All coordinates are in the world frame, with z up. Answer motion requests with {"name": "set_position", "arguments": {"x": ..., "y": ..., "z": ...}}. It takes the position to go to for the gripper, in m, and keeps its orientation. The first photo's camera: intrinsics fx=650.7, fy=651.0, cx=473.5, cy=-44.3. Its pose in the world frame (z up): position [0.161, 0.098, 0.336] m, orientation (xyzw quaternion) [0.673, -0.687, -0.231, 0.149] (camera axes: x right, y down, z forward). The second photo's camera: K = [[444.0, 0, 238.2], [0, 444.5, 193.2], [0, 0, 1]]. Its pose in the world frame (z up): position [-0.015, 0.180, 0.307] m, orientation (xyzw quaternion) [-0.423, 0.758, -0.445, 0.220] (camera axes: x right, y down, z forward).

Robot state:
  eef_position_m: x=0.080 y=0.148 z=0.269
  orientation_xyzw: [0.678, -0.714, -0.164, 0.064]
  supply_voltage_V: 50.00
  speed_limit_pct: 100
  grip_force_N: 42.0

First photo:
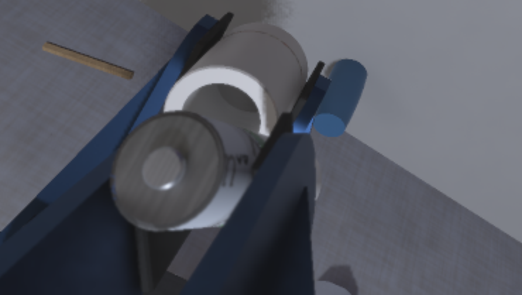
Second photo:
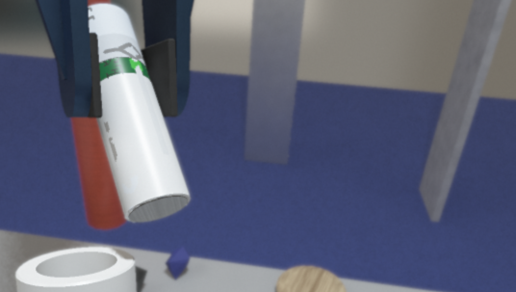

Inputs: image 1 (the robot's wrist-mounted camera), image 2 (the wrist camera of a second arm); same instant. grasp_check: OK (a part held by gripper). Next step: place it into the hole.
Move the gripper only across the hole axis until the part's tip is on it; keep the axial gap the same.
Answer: {"name": "set_position", "arguments": {"x": 0.088, "y": 0.164, "z": 0.269}}

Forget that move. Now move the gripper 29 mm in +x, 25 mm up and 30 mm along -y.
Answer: {"name": "set_position", "arguments": {"x": 0.109, "y": 0.118, "z": 0.294}}
